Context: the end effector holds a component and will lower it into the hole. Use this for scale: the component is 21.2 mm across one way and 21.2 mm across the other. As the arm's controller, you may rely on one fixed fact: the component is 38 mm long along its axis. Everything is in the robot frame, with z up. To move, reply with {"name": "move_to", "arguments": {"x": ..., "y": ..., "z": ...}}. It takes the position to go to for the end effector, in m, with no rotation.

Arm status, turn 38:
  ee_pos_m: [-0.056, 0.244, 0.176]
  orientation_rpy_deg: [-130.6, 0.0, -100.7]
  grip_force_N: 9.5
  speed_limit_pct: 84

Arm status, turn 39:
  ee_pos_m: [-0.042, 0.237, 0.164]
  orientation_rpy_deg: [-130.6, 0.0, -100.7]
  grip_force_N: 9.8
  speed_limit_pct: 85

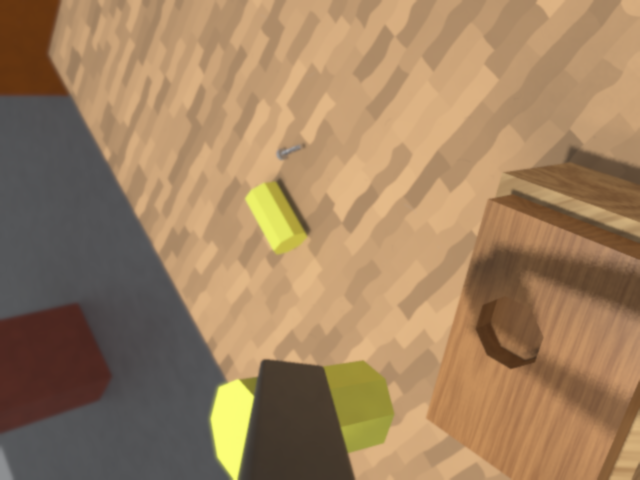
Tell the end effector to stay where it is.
{"name": "move_to", "arguments": {"x": -0.042, "y": 0.237, "z": 0.164}}
